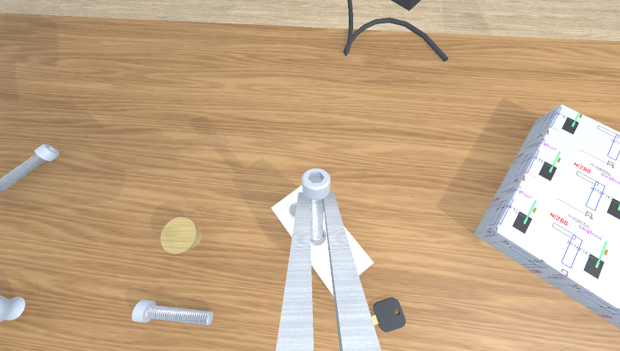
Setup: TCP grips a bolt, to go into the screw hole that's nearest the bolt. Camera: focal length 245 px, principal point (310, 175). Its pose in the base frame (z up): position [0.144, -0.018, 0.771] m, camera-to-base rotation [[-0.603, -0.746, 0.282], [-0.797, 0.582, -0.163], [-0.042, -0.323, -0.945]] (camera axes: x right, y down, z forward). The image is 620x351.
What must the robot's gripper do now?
Swing the bolt's back end 4.2° left and 20.0° down in the image, pivoting on its tip. Shift the bolt 0.5 mm down in the image. Then guide it straight in.
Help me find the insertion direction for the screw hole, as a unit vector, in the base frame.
[-0.09, 0.00, -1.00]
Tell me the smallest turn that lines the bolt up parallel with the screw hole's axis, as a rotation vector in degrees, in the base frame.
[-15, -13, 1]
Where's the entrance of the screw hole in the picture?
(316, 235)
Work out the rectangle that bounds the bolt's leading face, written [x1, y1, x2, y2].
[309, 228, 322, 240]
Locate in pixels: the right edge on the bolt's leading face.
(322, 234)
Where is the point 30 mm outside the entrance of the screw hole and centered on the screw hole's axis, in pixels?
(313, 227)
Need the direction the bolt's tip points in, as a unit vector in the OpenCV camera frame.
[0.02, 0.68, 0.73]
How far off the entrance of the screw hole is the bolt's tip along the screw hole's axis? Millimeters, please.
Can't tell exactly when looking along the axis: probably 0 to 13 mm. A look from the side would settle it.
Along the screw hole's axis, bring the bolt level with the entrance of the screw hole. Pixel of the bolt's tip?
(316, 234)
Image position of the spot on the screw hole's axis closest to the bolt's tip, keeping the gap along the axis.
(316, 235)
